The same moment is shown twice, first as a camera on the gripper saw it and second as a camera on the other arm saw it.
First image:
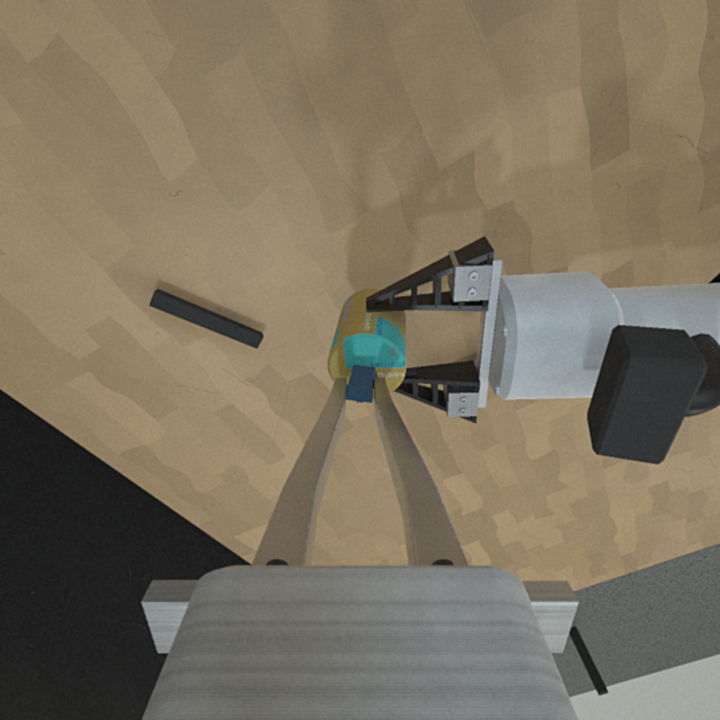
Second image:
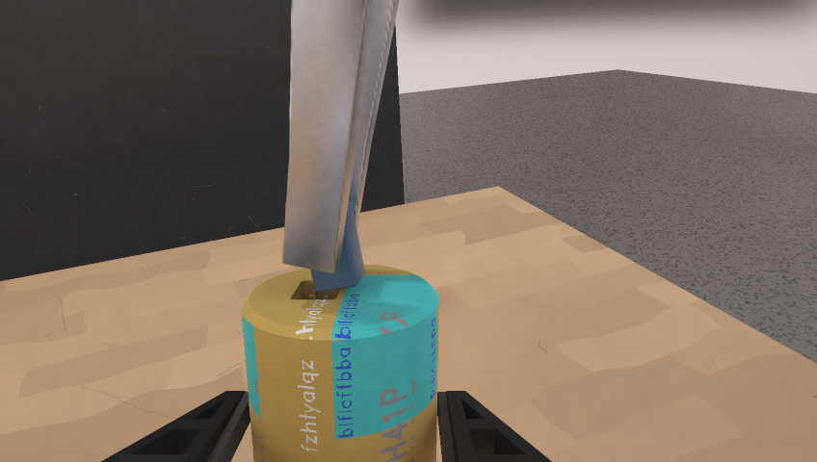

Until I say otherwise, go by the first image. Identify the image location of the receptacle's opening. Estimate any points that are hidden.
x=365, y=377

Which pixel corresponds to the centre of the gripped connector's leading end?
x=364, y=371

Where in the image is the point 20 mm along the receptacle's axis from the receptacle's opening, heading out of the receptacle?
x=362, y=403

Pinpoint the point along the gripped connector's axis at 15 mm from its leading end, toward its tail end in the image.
x=359, y=394

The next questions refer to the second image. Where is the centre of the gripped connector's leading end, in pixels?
x=341, y=283

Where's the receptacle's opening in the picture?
x=317, y=289

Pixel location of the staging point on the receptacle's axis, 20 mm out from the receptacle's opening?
x=313, y=192

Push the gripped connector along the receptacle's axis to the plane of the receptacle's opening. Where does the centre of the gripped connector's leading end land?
x=341, y=289

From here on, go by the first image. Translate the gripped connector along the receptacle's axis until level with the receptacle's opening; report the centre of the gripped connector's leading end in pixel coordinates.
x=364, y=369

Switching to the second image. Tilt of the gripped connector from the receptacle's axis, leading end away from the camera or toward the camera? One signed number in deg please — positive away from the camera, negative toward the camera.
-8

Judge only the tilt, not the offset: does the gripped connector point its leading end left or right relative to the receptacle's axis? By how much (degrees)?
right, 9°

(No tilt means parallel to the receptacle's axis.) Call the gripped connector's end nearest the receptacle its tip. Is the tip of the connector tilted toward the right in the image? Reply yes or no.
yes

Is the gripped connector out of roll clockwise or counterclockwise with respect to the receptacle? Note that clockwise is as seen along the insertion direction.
clockwise

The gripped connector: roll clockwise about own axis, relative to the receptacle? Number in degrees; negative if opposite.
+4

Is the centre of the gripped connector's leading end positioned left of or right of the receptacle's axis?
right
